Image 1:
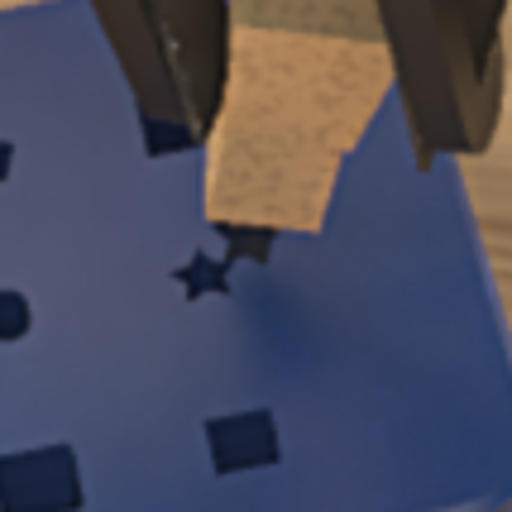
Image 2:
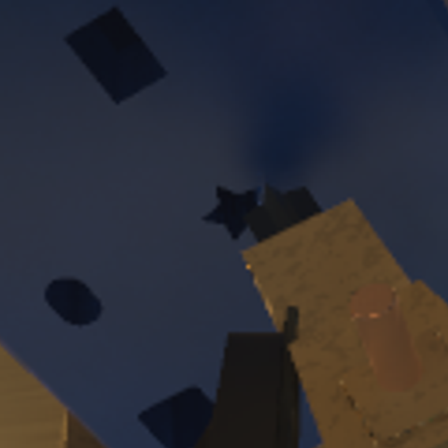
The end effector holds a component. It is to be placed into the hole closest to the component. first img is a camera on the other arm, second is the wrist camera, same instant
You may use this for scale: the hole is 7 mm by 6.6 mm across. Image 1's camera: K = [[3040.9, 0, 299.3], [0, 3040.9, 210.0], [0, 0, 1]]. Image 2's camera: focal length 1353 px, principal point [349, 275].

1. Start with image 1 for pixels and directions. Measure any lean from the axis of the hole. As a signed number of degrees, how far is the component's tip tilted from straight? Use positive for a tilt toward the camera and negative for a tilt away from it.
-5°

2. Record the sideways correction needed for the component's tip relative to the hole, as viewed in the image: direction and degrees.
Right, 13°

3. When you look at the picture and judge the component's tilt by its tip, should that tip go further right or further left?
The tip should go further right.

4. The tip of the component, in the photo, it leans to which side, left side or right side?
left

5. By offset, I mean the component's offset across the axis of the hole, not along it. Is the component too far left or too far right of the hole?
right

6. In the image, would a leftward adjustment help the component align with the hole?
Yes

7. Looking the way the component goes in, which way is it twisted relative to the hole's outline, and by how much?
Clockwise, 12°
